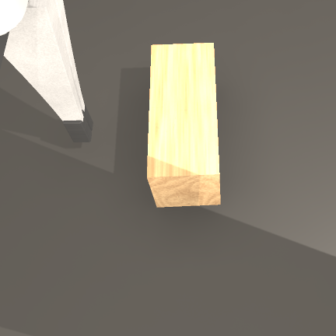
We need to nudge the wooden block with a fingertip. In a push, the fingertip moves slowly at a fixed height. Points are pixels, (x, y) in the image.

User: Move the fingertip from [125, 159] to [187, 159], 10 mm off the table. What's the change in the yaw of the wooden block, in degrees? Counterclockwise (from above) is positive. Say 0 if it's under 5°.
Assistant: 27
